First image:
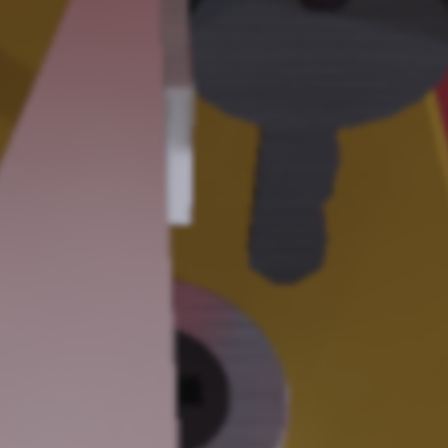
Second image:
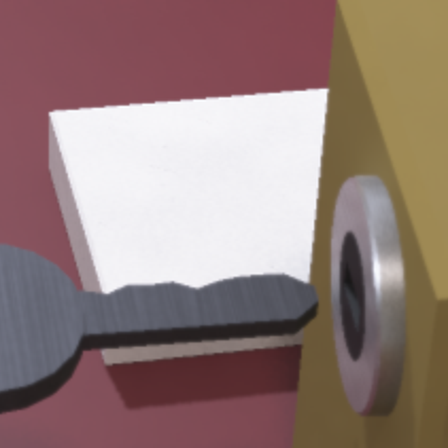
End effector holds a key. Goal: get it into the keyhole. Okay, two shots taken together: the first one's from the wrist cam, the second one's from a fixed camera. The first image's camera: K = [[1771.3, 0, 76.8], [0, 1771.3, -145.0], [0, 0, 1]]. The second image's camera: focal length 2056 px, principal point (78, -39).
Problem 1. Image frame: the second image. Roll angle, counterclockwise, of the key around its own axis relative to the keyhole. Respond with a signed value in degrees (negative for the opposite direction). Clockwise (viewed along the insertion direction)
-5
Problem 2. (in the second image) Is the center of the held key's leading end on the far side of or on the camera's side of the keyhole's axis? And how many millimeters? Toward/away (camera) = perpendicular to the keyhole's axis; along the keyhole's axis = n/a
17.6 mm to the far side
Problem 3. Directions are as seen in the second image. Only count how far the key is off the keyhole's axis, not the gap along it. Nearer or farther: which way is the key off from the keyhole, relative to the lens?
Farther
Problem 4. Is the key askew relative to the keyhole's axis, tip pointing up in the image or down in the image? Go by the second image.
Up
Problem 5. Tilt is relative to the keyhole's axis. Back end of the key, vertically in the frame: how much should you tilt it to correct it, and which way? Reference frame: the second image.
3°, up
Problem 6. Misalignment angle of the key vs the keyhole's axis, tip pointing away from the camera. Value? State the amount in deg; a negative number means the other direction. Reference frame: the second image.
3
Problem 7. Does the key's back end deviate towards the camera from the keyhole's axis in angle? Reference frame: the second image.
Yes
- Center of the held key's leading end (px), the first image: (283, 272)
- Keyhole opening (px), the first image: (159, 391)
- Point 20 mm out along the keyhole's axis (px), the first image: (182, 276)
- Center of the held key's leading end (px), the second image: (315, 301)
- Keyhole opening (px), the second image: (352, 295)
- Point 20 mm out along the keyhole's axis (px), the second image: (157, 300)
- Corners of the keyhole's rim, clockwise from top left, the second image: (346, 260), (360, 308), (357, 332), (344, 283)
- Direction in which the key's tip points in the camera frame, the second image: [0.99, -0.05, 0.13]
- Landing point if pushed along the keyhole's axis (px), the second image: (321, 300)
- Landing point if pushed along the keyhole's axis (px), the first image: (282, 276)
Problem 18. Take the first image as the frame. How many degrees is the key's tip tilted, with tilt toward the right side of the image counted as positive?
4°
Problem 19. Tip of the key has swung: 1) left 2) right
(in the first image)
2
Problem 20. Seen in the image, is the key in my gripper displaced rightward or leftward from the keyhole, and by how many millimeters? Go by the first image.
Rightward, 8.7 mm
